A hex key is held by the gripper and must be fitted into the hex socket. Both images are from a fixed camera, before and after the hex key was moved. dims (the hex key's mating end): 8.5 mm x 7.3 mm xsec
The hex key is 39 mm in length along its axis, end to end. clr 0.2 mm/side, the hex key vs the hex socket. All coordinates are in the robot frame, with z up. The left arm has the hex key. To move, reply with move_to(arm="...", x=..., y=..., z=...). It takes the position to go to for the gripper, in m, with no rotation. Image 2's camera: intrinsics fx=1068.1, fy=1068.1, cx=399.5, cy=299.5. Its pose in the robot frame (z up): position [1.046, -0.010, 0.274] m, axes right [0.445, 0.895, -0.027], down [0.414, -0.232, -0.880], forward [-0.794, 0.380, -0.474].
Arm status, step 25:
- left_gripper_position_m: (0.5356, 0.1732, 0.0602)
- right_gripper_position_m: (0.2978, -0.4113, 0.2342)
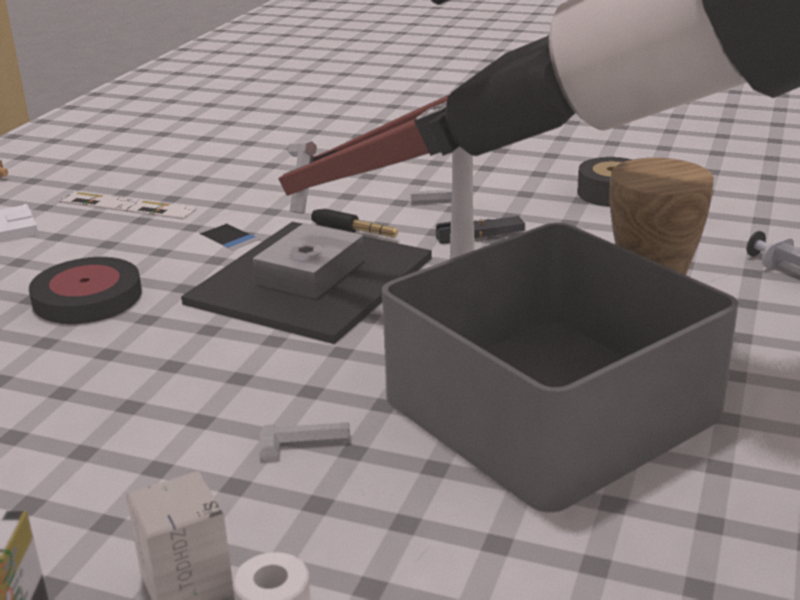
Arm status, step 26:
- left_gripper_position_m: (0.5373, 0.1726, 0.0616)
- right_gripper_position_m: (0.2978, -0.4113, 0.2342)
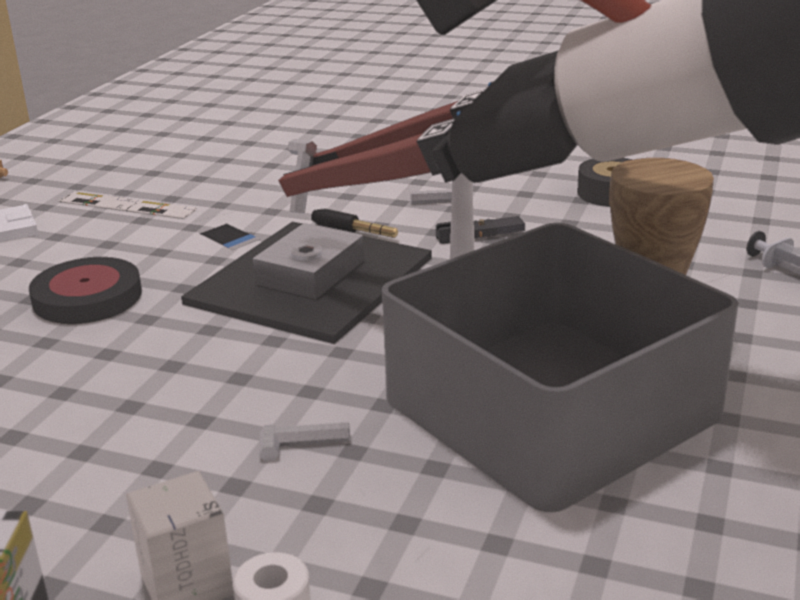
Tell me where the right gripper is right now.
(0.2978, -0.4113, 0.2342)
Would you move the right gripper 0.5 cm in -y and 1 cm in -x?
move_to(arm="right", x=0.2878, y=-0.4163, z=0.2342)
